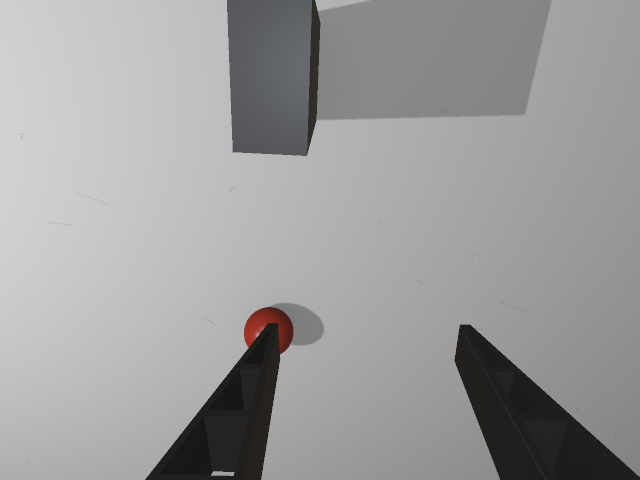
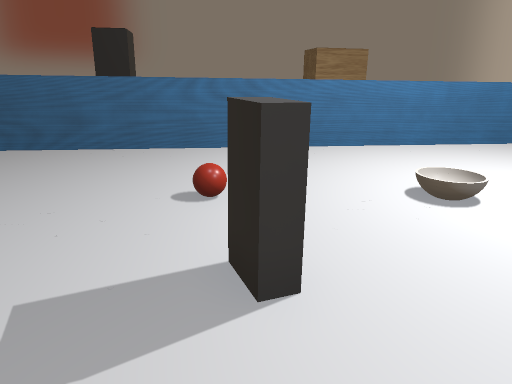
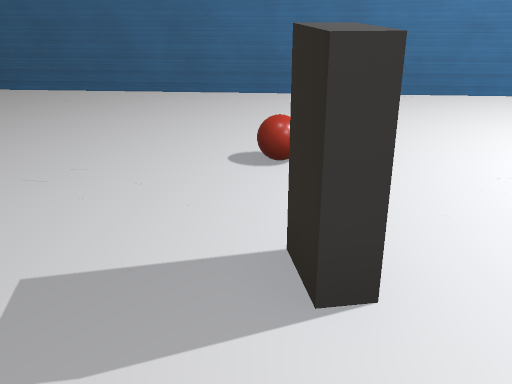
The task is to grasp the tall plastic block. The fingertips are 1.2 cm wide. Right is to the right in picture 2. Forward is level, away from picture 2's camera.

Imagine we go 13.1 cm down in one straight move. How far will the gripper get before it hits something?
All the way
